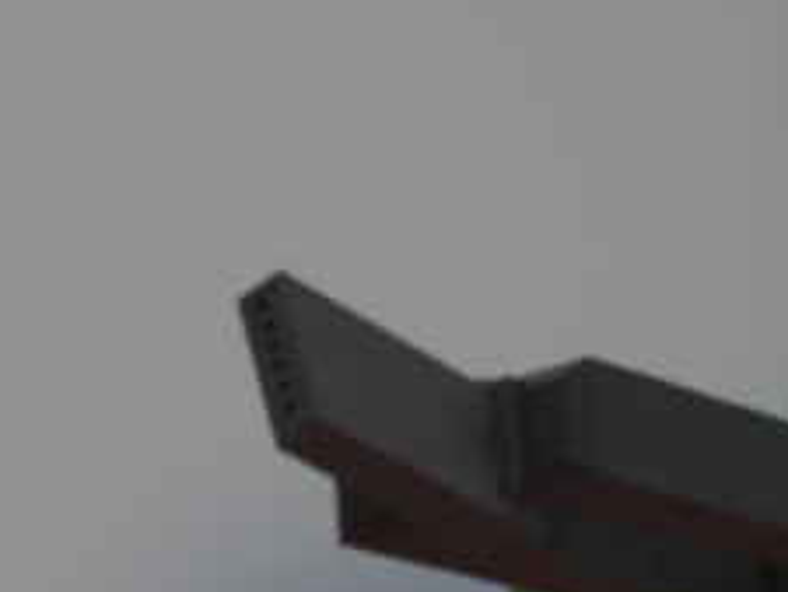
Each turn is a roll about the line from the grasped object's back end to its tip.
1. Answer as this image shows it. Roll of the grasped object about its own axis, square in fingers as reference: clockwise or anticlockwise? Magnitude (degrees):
anticlockwise, 17.7°
